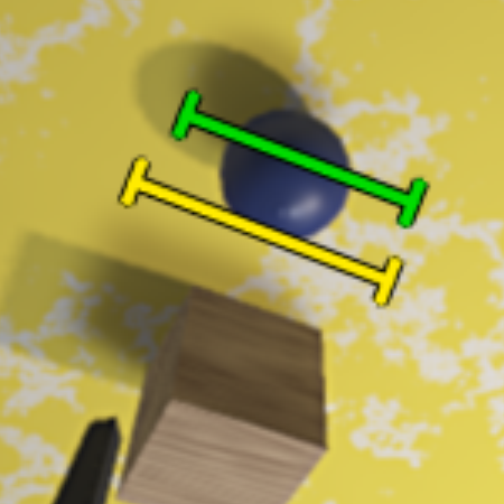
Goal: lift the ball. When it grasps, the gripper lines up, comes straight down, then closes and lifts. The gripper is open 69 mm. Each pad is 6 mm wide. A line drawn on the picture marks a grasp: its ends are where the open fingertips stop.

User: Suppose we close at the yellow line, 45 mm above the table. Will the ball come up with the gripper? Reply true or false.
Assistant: false
